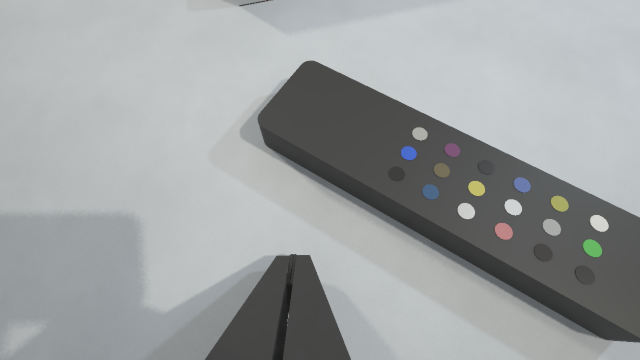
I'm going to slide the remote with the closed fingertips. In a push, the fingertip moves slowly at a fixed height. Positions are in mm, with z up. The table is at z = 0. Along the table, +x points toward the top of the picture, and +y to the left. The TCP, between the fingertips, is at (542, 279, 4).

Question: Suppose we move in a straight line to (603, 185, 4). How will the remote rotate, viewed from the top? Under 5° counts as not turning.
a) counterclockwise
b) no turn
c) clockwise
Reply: c

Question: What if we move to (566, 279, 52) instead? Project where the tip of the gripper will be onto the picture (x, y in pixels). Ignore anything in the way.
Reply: (286, 167)
